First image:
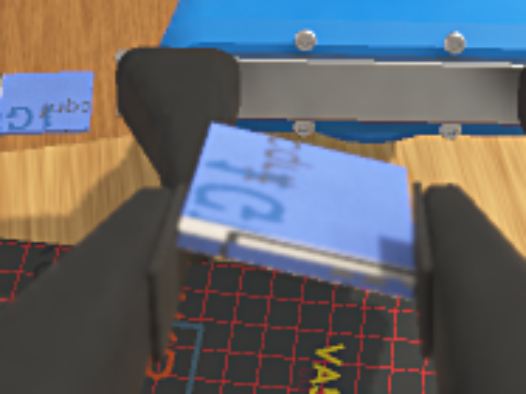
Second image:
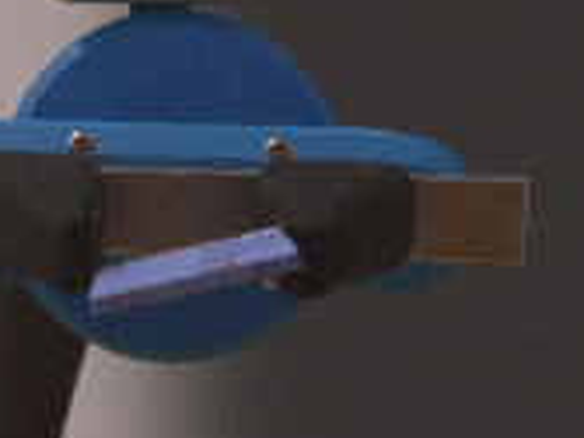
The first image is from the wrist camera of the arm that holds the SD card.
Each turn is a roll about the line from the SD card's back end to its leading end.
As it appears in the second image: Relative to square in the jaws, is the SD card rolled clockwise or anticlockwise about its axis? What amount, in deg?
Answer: 14° anticlockwise
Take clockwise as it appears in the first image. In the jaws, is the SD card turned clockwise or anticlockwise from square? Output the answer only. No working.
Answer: clockwise
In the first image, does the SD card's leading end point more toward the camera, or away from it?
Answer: away
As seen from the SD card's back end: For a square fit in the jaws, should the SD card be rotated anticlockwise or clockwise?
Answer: anticlockwise
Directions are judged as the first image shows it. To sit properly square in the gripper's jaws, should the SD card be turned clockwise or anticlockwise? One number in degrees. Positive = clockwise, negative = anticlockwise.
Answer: -14
